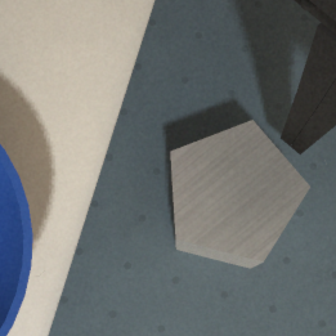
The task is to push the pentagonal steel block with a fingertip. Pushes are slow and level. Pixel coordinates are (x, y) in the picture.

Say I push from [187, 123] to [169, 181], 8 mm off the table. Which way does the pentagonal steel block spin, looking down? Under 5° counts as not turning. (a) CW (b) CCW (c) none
b

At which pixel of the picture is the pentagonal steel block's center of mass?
[229, 200]
